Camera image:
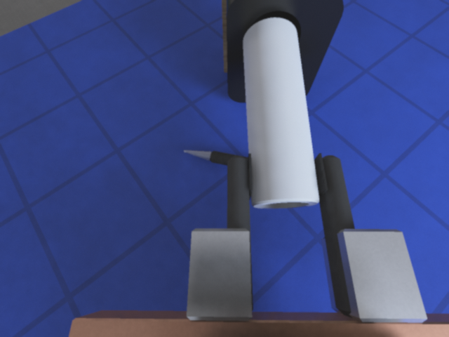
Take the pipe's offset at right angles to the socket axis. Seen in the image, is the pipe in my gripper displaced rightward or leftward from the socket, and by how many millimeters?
Leftward, 1.8 mm

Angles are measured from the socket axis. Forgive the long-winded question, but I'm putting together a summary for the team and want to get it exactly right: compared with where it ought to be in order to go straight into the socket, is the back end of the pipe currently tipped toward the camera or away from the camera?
Away

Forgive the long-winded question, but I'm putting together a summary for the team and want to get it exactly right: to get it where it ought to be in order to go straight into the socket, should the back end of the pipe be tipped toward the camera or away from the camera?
Toward

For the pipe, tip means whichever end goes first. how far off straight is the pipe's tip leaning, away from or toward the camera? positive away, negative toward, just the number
-8.1°
